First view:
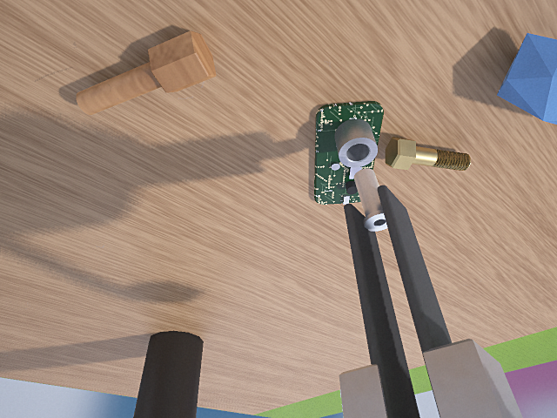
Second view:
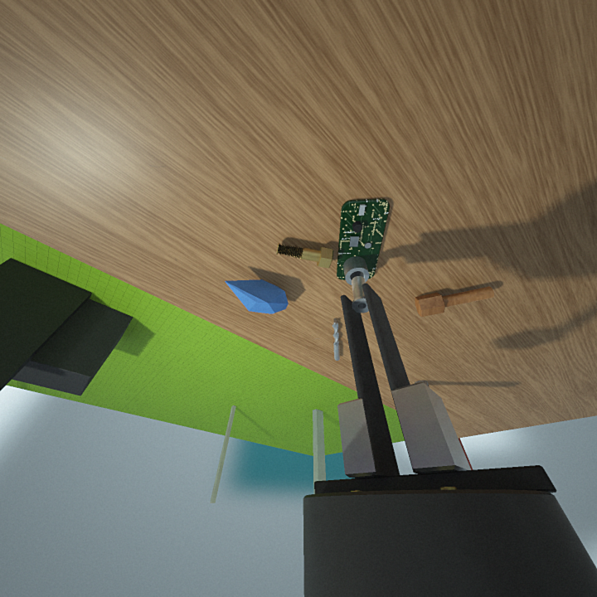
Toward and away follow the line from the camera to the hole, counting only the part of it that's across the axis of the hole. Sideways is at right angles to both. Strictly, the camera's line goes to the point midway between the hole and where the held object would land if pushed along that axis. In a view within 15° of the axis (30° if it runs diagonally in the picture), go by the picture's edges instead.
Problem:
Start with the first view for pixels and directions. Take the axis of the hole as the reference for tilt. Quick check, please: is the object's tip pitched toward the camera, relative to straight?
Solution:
Yes
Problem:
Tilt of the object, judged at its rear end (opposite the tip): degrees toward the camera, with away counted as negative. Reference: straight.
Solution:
-5°
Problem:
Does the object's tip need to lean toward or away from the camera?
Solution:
It needs to lean away from the camera.
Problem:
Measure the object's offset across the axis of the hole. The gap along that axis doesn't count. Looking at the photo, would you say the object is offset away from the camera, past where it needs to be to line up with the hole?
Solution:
Yes
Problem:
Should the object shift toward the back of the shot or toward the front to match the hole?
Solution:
Toward the front
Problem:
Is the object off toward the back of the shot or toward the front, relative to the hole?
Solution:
Toward the back
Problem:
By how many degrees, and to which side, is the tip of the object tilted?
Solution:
2° to the left
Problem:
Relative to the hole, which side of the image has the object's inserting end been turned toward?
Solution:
Left
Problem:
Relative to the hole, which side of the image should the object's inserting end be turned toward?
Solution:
Right
